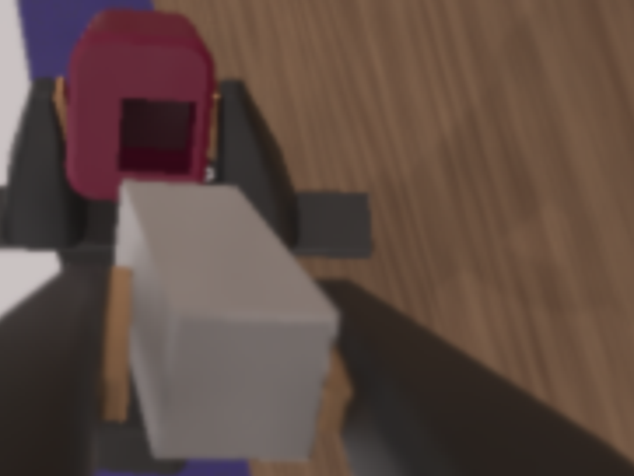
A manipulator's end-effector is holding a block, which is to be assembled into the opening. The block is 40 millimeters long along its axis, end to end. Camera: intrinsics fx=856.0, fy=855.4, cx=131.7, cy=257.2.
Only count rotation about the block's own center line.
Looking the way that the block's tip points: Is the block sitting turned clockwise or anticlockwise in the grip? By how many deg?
Clockwise, 2 degrees
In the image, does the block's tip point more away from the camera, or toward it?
Away
